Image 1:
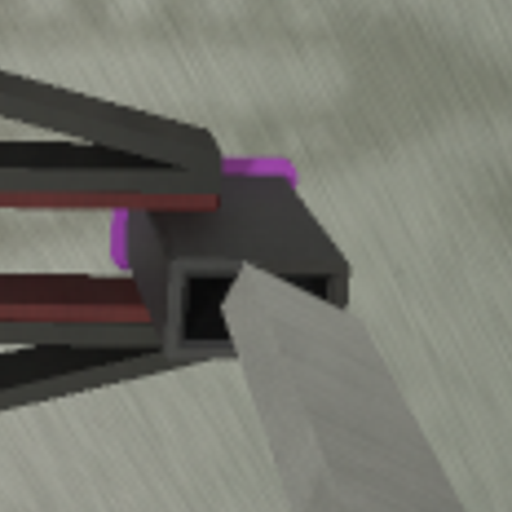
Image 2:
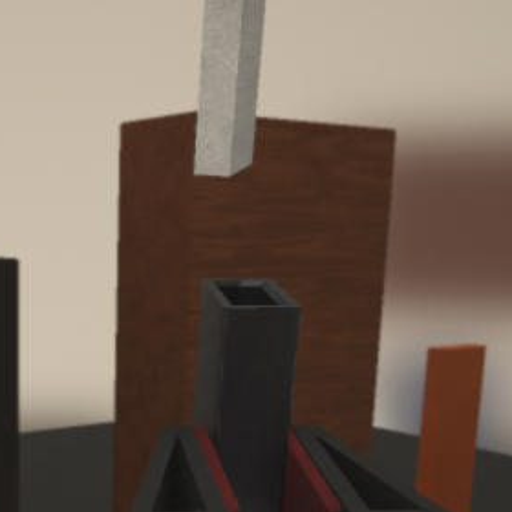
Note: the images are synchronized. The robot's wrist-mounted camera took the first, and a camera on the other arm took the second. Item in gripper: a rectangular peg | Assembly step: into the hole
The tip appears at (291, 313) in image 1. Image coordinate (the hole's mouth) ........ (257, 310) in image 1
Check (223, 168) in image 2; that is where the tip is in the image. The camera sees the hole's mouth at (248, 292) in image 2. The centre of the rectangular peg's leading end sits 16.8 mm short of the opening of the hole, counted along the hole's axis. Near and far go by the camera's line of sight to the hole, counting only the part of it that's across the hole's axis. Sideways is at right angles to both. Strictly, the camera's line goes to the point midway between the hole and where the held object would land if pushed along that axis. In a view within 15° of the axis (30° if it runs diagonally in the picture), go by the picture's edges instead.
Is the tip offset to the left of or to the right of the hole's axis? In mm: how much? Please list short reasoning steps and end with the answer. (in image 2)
Tip at (223, 168), hole at (248, 292)
Gap along the axis ≈ 16.8 mm
Pushed straight in, it lands at (215, 292)
Its miss has a component of 32.9 px to the left
Scale that way ≈ 7.24 px/mm
Offset = 32.9 / 7.24 = 4.5 mm
Answer: 4.5 mm left
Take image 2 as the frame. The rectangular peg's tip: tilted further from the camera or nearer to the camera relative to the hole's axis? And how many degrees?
3 deg further
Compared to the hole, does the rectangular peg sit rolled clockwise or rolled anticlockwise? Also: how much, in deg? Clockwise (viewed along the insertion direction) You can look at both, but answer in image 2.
25 deg clockwise
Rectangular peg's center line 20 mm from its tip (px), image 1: (321, 379)
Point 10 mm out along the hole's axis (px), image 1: (273, 339)
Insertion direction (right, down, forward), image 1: [-0.05, -0.40, 0.92]
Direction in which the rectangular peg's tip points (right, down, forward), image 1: [0.00, -0.40, 0.92]
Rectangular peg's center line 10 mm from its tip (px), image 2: (229, 89)
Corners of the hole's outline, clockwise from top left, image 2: (217, 281), (260, 281), (283, 303), (236, 304)
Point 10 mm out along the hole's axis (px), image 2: (254, 220)
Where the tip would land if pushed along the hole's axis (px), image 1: (262, 265)
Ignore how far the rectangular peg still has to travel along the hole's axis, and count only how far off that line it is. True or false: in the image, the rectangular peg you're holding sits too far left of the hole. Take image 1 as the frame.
False
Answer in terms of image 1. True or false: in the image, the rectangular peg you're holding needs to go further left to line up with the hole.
True
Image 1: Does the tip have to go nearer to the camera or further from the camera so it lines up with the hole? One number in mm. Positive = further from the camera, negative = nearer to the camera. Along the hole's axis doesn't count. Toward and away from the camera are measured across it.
+3.7
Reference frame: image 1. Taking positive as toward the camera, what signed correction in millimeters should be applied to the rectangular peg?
-3.7 mm
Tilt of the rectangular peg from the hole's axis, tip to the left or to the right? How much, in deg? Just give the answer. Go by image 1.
2 deg right
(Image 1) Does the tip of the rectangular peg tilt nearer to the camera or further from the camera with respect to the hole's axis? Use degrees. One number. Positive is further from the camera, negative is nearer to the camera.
+1
